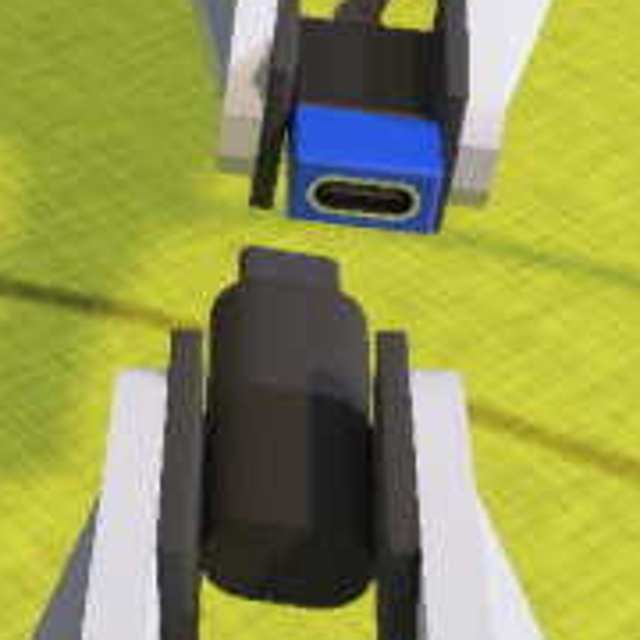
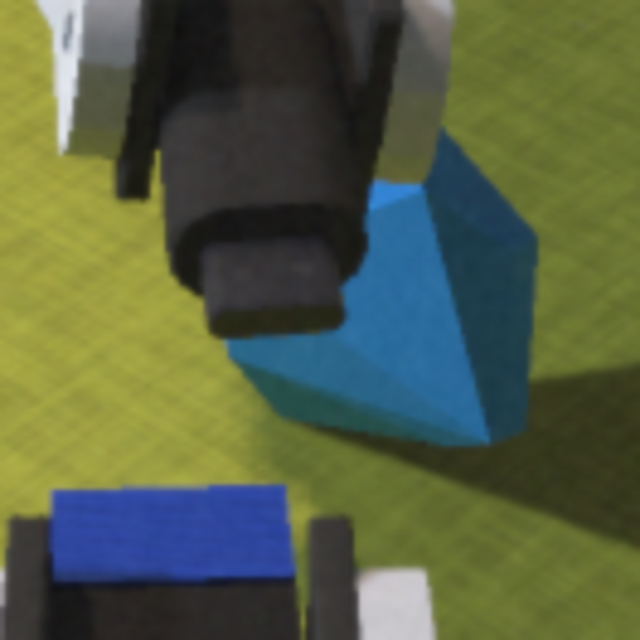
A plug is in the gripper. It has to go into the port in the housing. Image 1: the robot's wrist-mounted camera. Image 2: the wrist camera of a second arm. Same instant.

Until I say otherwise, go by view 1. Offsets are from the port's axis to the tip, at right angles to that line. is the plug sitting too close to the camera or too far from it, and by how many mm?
too close to the camera, 5 mm
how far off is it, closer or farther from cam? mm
closer, 5 mm
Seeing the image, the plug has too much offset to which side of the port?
The left
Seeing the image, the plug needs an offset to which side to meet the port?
The right
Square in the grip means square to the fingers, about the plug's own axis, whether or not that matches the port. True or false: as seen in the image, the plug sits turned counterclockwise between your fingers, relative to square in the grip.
False
